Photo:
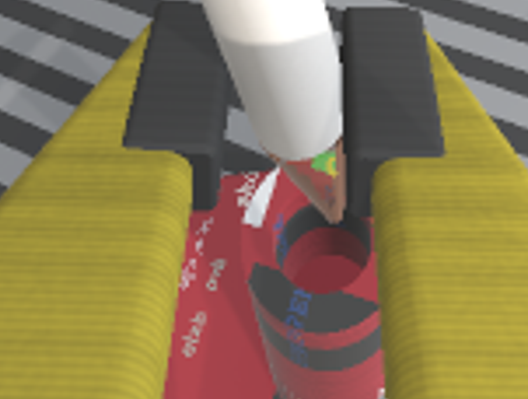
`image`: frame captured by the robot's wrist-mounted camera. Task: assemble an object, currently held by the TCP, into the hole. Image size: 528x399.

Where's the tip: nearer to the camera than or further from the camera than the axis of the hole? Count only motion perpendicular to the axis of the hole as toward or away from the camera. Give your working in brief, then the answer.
Tip at (334, 213), hole at (322, 235)
Gap along the axis ≈ 9.9 mm
Pushed straight in, it lands at (338, 247)
Its miss has a component of 14.3 px nearer to the camera
Scale that way ≈ 8.41 px/mm
Offset = 14.3 / 8.41 = 1.7 mm
Final answer: nearer
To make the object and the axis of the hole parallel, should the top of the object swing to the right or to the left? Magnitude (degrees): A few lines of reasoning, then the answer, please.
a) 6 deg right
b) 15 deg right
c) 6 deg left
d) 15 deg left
Tip at (334, 213)
30 mm back along its center line: (291, 82)
If it were straight, that would be at (321, 81)
The difference has a component of 30.3 px to the left
At about 9.83 px/mm, that's 30.3 / 9.83 = 3.1 mm
Its top leans asin(3.1 / 30) = 6° that way, so its tip points to the right
Final answer: a
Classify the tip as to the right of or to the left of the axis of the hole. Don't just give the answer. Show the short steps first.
Tip at (334, 213), hole at (322, 235)
Gap along the axis ≈ 9.9 mm
Pushed straight in, it lands at (338, 247)
Its miss has a component of 14.0 px to the right
Scale that way ≈ 7.66 px/mm
Offset = 14.0 / 7.66 = 1.8 mm
Final answer: right
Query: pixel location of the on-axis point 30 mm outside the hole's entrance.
(308, 118)
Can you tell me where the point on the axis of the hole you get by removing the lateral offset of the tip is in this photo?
(318, 201)
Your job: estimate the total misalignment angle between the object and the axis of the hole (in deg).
6
